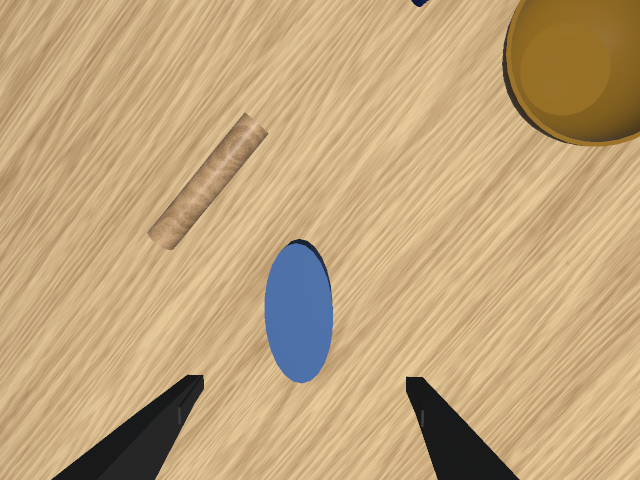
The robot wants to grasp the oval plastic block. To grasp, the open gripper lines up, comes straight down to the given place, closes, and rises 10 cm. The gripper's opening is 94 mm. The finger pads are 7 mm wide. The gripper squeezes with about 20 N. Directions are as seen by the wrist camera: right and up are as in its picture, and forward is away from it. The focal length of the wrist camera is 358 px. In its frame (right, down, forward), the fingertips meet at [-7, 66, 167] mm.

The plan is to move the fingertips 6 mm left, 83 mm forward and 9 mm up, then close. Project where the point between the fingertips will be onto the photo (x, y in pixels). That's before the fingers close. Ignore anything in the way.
[300, 323]

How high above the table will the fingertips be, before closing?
42 mm

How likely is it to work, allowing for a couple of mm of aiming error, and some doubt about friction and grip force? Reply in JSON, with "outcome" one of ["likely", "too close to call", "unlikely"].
{"outcome": "unlikely"}

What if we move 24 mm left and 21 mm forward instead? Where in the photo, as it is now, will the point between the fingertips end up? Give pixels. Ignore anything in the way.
[260, 367]

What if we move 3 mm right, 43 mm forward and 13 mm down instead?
[312, 375]

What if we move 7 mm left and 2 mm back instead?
[289, 384]

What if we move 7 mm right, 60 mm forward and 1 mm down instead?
[319, 346]
